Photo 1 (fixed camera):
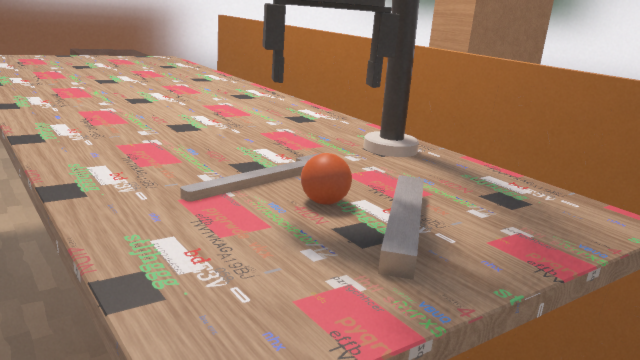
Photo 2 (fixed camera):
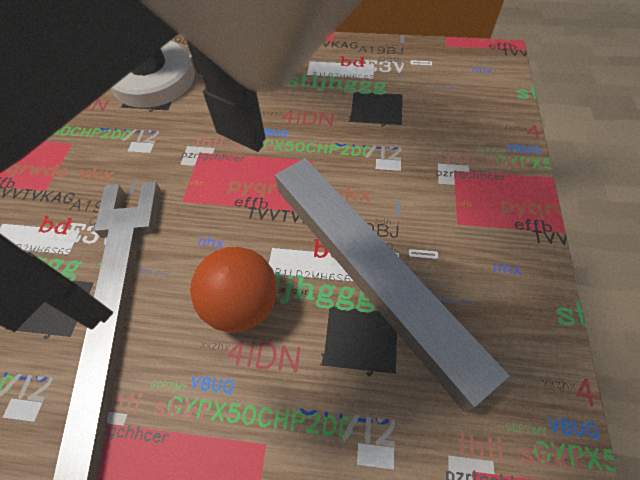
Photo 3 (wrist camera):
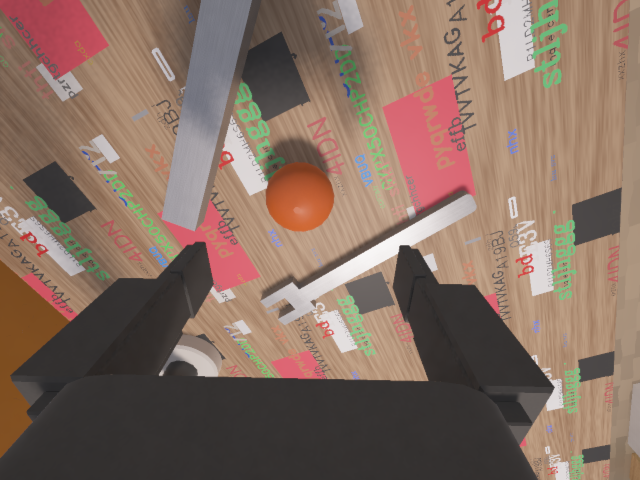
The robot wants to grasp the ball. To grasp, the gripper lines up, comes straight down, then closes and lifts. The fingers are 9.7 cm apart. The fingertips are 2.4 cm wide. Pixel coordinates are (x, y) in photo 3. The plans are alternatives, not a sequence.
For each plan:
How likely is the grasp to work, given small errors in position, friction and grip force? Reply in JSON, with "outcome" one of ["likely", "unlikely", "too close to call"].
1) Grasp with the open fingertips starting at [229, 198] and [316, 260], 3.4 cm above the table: {"outcome": "unlikely"}
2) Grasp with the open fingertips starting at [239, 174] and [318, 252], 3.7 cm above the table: {"outcome": "too close to call"}
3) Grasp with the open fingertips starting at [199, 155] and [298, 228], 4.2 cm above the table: {"outcome": "unlikely"}
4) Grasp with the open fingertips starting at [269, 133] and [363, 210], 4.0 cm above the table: {"outcome": "unlikely"}
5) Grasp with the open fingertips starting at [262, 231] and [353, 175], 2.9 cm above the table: {"outcome": "likely"}
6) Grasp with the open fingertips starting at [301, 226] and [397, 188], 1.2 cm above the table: {"outcome": "unlikely"}
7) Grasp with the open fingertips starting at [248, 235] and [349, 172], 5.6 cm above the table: {"outcome": "unlikely"}
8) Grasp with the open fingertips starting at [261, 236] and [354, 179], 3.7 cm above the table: {"outcome": "likely"}
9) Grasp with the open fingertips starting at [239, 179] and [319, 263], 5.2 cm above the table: {"outcome": "unlikely"}
